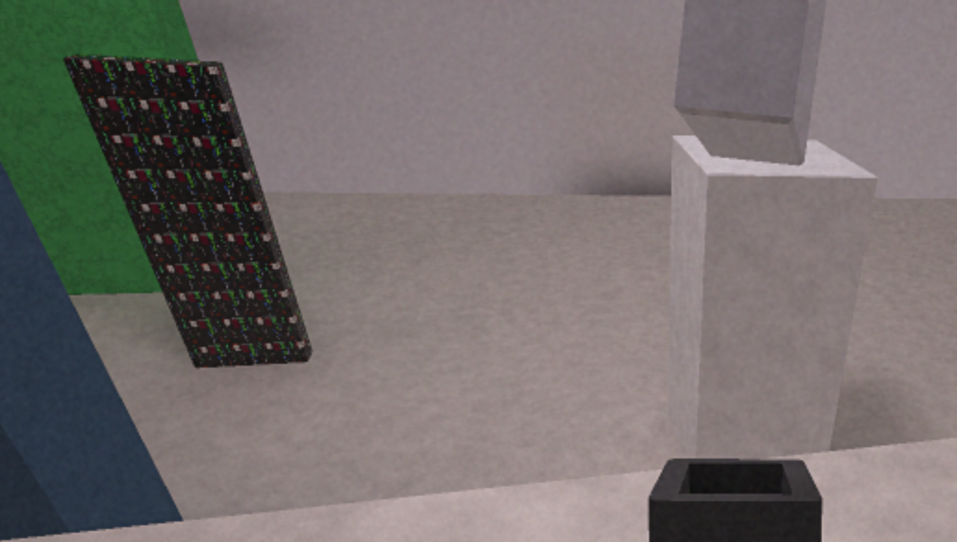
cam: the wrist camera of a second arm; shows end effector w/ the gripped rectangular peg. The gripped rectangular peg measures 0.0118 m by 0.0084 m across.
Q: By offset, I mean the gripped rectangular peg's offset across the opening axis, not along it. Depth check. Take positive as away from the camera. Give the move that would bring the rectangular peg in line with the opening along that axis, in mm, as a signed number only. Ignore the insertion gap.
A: +3.0

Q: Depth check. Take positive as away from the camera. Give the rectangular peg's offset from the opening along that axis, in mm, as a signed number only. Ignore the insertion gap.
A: -3.0

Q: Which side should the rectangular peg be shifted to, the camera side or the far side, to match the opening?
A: The far side, 3.0 mm.

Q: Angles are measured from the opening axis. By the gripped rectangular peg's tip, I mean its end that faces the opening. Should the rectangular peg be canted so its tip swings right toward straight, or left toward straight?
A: Right
